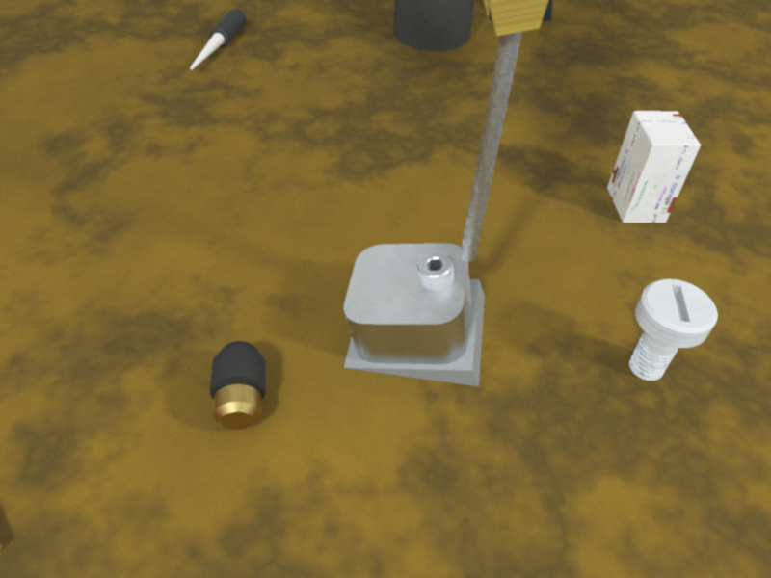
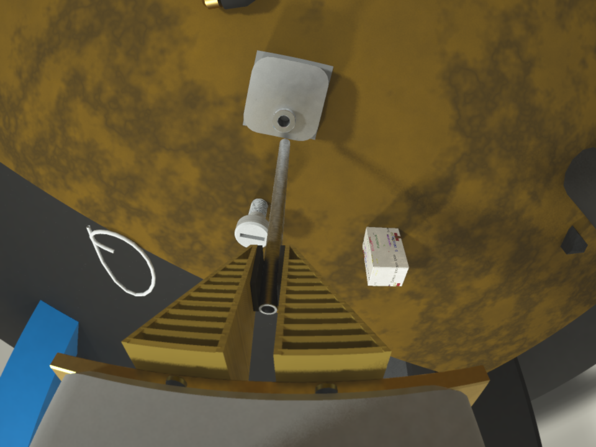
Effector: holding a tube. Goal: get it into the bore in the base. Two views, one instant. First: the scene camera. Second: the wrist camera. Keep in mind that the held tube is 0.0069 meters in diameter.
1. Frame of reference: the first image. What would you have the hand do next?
Swing the tube's rear end 12° to the left, pivoting on its tip. Shift the tube 14.6 mm to the left and 1.5 mm toward the viewer. Then push it straight in.
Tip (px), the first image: [467, 256]
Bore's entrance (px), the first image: [434, 264]
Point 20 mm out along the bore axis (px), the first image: [429, 229]
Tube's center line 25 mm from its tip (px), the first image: [476, 210]
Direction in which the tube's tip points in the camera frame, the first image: [-0.06, 0.71, 0.70]
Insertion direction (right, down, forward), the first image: [0.15, 0.70, 0.69]
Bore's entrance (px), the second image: [283, 121]
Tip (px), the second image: [285, 143]
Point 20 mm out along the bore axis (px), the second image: [282, 127]
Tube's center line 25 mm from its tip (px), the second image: [282, 162]
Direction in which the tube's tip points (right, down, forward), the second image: [0.02, -0.66, 0.75]
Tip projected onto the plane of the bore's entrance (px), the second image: [285, 143]
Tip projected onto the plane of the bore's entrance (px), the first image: [468, 257]
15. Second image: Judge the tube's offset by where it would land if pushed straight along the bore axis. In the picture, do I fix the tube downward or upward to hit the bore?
Fix it upward in the picture.
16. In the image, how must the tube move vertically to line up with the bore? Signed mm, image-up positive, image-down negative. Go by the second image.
+14.7 mm
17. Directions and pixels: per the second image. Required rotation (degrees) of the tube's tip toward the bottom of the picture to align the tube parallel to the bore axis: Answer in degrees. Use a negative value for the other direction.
12
